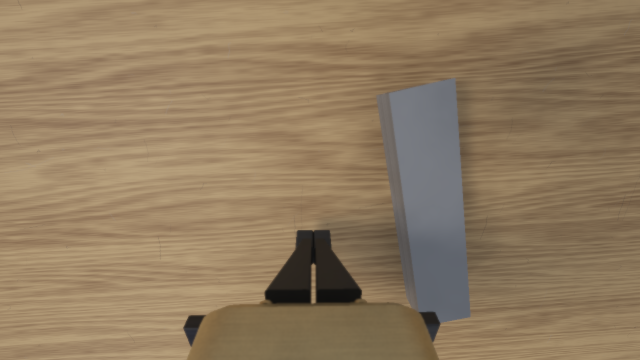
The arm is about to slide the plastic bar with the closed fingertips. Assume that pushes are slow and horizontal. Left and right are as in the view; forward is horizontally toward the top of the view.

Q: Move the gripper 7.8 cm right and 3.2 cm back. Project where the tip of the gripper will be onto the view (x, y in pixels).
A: (436, 282)

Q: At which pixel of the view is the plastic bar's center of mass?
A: (425, 211)

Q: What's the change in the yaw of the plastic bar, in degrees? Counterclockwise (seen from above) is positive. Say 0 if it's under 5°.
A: 18

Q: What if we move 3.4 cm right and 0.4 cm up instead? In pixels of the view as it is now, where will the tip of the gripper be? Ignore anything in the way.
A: (372, 240)

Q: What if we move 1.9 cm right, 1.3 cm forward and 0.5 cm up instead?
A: (347, 221)

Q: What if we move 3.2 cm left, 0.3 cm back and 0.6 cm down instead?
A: (261, 238)
